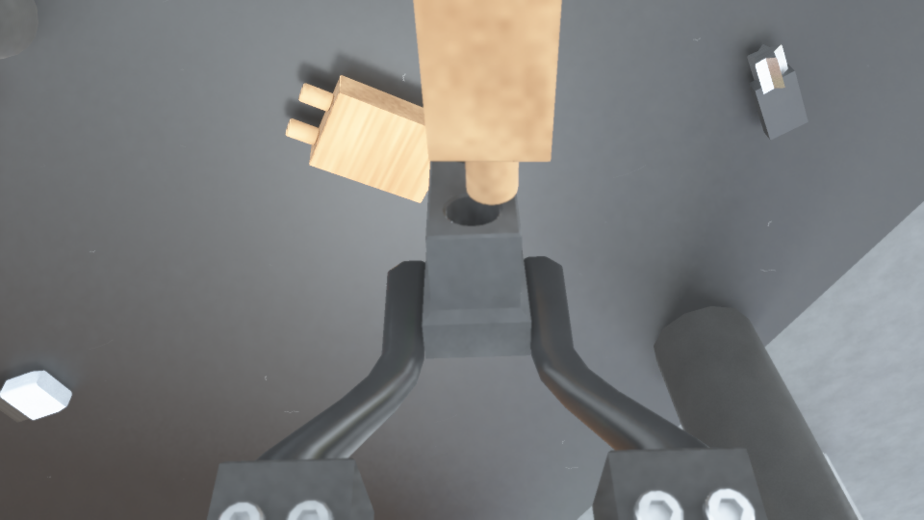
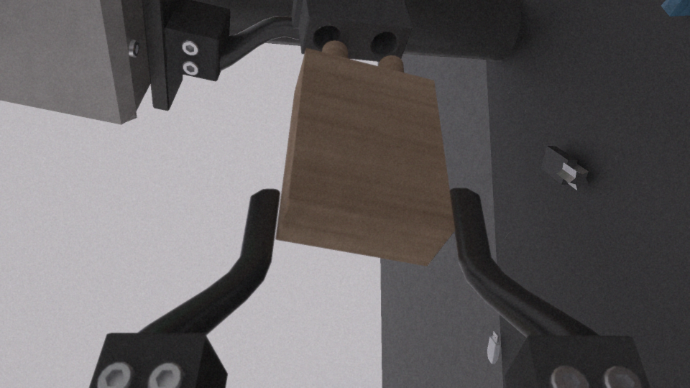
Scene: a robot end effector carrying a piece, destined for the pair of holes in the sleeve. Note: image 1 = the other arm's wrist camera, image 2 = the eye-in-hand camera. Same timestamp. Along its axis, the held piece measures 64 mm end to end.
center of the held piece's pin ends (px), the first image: x=493, y=153
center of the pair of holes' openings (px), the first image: x=471, y=177
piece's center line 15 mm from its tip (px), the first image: x=492, y=67
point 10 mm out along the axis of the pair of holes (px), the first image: x=469, y=118
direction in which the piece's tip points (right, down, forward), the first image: [0.04, 0.68, 0.73]
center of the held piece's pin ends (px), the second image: x=363, y=57
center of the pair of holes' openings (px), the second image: x=356, y=41
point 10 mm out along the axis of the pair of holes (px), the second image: x=361, y=63
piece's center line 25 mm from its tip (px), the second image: x=363, y=115
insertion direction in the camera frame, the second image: [-0.12, -0.79, 0.60]
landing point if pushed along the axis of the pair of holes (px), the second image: x=361, y=52
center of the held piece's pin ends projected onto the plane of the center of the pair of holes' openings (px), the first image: x=493, y=168
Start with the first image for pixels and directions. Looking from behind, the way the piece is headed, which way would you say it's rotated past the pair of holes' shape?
Clockwise.
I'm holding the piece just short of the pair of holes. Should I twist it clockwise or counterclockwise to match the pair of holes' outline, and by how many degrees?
Counterclockwise, 4 degrees.
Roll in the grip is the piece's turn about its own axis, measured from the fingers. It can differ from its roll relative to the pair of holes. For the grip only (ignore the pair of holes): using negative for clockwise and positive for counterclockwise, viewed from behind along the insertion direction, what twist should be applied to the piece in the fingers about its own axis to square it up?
18°
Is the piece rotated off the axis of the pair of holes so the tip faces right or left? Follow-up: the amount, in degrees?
0°
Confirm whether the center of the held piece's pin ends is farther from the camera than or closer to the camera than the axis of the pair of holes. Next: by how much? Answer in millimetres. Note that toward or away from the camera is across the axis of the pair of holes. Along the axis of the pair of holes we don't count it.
2 mm farther
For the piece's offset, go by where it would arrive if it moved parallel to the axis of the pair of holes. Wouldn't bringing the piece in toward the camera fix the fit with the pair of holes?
Yes
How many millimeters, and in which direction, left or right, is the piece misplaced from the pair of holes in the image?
3 mm, right
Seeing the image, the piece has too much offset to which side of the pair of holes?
The right
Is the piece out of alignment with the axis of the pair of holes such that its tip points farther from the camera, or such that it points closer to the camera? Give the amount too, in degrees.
8° farther
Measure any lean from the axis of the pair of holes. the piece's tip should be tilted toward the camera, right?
yes
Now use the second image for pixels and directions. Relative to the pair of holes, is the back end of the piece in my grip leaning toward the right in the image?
No
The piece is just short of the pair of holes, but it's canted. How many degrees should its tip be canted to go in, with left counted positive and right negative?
+8°
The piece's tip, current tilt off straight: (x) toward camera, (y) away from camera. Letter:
y
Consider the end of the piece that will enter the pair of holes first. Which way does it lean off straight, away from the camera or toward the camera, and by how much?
Away from the camera, 4°
